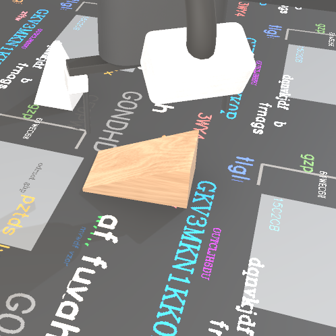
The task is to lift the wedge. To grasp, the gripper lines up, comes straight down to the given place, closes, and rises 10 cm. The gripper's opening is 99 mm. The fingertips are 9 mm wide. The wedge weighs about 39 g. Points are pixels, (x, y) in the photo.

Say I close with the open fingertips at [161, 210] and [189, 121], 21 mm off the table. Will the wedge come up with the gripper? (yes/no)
yes
